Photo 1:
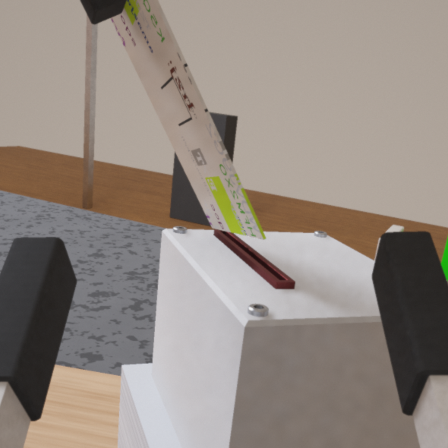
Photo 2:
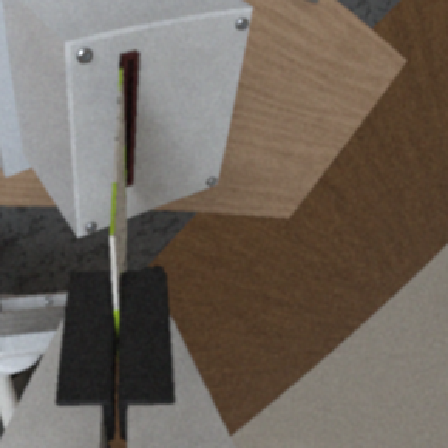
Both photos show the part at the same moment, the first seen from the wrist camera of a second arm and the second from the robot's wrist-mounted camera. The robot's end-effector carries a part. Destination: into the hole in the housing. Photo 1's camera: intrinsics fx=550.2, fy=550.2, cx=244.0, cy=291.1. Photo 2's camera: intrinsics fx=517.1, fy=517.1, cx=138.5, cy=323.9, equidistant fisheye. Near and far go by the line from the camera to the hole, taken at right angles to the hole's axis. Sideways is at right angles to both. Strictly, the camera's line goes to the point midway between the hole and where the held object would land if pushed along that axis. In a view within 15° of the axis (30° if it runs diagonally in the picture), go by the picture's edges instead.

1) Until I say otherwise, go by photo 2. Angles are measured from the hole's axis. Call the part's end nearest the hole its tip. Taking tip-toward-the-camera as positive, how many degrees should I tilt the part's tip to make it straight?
26 degrees
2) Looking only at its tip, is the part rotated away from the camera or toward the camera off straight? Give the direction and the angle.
Away from the camera, 26°
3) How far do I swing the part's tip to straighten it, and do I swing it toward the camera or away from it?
26°, toward the camera
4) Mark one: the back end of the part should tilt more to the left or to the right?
right
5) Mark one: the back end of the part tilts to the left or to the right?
left
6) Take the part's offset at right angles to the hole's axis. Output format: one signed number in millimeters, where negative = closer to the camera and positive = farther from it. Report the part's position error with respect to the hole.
-2.9
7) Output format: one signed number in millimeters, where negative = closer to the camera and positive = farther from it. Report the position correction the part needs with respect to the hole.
2.9
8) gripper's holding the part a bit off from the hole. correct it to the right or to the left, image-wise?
to the right
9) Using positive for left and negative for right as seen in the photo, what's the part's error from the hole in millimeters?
+5.0 mm
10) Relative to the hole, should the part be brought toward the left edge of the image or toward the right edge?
It should be brought toward the right edge.
